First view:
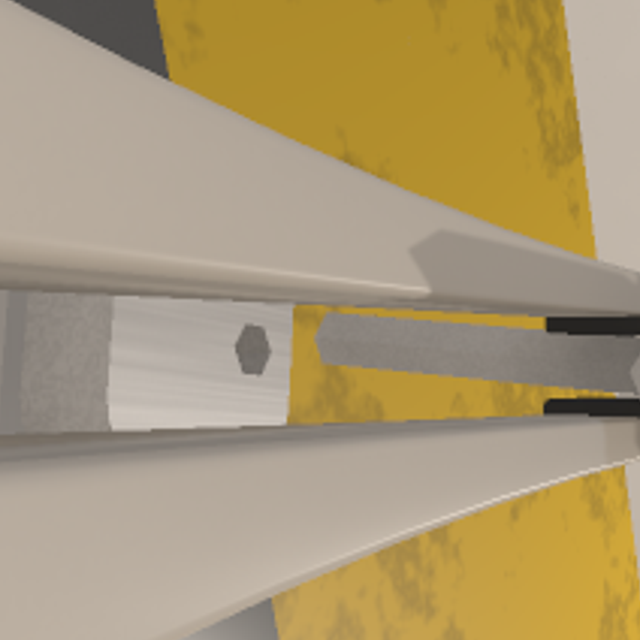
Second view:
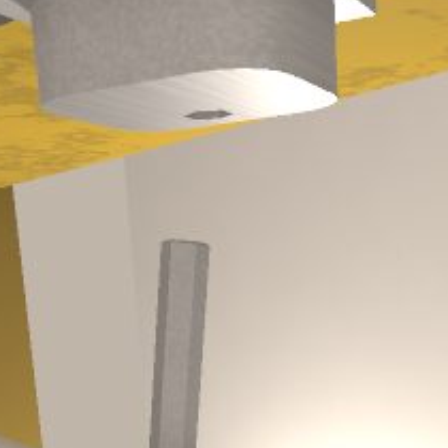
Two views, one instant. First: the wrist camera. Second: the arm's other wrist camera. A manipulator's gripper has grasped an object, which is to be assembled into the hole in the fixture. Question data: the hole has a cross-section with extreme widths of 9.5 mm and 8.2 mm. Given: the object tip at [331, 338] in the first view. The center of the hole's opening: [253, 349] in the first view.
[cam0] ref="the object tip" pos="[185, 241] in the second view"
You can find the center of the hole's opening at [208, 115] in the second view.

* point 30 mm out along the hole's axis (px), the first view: [413, 345]
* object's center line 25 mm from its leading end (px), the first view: [470, 350]
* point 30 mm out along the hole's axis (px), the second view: [219, 279]
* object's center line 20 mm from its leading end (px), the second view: [178, 352]
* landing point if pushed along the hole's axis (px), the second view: [175, 105]
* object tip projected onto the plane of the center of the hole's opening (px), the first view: [202, 341]
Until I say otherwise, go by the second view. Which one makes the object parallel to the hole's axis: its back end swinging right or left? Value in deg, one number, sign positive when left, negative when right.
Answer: -8.0
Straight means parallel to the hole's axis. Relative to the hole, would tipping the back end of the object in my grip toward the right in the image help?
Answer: Yes
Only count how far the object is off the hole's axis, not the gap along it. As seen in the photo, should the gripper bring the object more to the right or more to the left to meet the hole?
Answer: It should bring it more to the right.
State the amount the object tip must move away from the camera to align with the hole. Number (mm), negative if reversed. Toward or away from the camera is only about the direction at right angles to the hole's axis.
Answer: 10.8
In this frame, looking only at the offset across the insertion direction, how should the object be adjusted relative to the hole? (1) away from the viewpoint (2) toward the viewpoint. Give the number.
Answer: 1
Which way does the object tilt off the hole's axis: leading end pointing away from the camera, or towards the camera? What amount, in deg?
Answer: 1.7 degrees away
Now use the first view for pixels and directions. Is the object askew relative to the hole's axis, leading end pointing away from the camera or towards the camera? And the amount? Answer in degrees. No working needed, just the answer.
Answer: 6.0 degrees away
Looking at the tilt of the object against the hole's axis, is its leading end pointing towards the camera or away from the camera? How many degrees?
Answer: 6.0 degrees away
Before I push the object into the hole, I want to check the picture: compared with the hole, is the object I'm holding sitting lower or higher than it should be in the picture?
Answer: higher
